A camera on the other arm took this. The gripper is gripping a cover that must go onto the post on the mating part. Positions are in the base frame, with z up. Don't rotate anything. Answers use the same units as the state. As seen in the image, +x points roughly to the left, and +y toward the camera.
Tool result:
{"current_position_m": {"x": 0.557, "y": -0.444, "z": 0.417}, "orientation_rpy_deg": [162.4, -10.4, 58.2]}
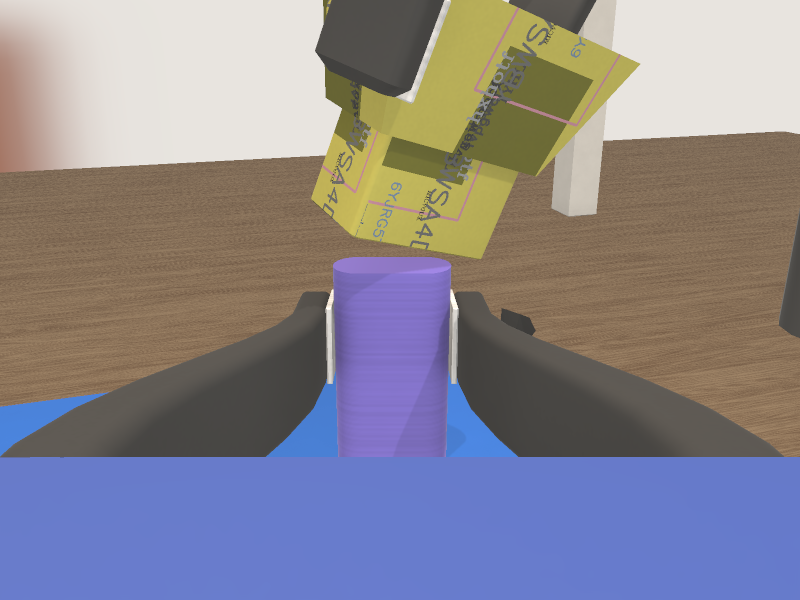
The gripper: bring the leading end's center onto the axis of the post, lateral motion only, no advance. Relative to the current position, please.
{"x": 0.001, "y": 0.001, "z": 0.000}
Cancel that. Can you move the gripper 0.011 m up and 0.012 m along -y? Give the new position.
{"x": 0.557, "y": -0.456, "z": 0.428}
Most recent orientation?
[162.4, -10.4, 58.2]
